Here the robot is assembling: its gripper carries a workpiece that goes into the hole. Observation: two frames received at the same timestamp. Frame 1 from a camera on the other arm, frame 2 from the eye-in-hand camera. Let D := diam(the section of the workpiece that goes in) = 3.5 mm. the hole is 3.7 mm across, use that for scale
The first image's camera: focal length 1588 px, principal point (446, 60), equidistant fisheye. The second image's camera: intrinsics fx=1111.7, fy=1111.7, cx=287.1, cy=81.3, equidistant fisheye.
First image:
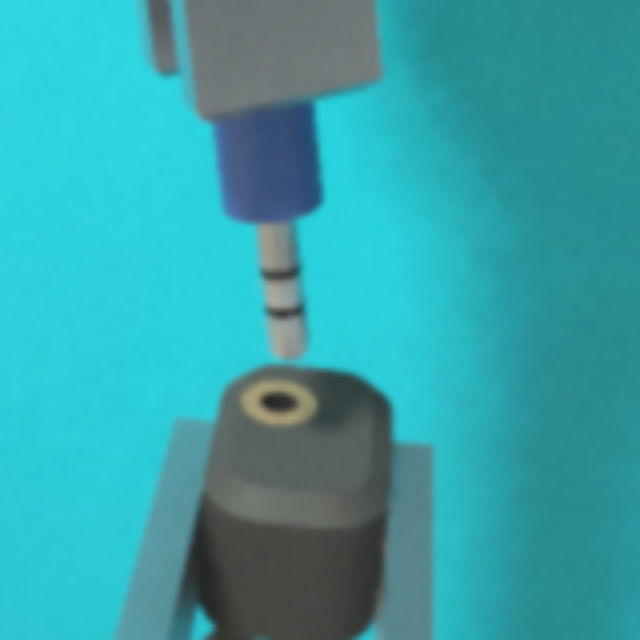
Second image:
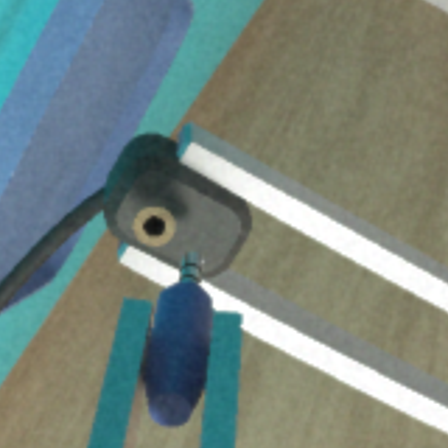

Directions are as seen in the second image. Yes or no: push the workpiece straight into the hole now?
No. Swing the workpiece's back end 9° right and 7° to the near side, pivoting on its tip. Shift the workpiece 5.5 mm left and 2.8 mm to the near side. Then push it straight in.
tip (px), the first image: (291, 353)
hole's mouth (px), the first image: (279, 402)
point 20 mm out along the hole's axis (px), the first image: (294, 209)
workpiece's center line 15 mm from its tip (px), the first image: (271, 191)
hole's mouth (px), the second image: (154, 226)
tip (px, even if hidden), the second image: (192, 259)
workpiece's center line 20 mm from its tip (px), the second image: (182, 327)
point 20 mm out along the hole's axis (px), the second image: (158, 273)
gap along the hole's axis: 9.4 mm
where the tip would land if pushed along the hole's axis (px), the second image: (189, 238)
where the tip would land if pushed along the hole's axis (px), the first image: (284, 442)

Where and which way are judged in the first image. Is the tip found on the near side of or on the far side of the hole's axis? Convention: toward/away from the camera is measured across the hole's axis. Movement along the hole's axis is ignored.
near side

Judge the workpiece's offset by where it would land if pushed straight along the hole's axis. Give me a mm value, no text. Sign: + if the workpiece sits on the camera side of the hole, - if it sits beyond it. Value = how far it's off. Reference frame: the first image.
6.1
